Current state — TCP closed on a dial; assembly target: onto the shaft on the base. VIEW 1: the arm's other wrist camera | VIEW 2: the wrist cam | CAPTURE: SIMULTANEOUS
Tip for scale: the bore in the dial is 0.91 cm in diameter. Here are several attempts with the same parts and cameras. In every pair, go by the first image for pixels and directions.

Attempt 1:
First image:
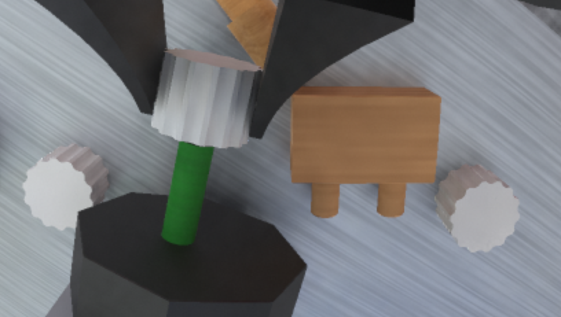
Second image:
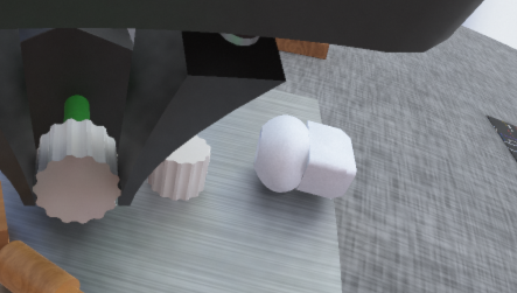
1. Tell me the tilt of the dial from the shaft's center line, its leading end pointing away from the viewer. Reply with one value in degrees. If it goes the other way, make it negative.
0
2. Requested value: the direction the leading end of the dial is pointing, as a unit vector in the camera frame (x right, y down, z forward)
[-0.19, 0.96, 0.21]

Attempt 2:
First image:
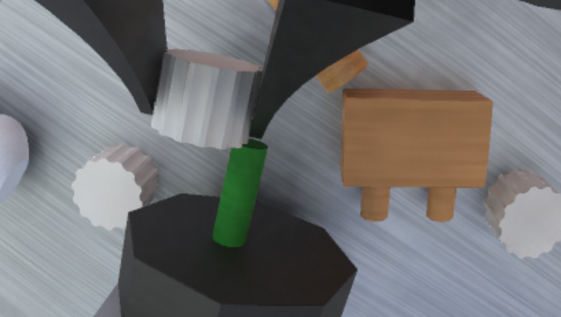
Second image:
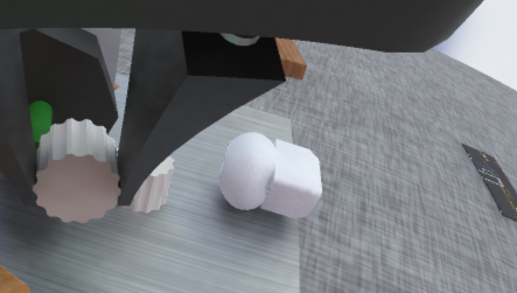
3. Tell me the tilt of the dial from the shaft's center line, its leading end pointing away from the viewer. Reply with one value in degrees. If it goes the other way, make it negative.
0
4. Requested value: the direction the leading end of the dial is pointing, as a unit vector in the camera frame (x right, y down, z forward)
[-0.19, 0.96, 0.23]

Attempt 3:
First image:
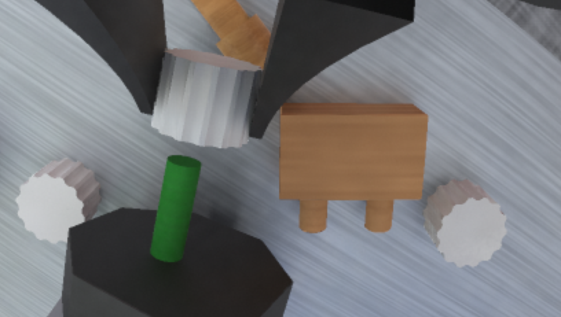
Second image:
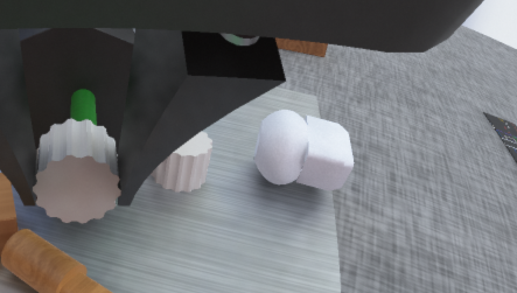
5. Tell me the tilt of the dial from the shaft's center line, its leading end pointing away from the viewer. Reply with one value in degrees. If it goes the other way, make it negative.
0
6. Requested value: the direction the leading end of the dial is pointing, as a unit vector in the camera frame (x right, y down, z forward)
[-0.19, 0.96, 0.21]
